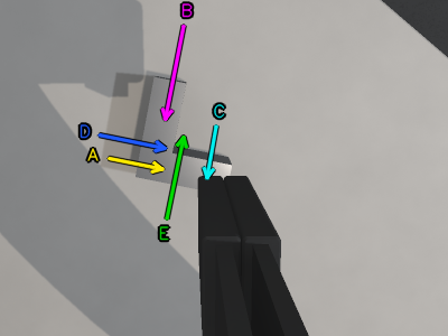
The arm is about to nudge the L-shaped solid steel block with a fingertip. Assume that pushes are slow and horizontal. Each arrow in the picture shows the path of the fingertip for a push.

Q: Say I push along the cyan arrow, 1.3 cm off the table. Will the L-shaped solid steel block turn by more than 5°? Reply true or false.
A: true
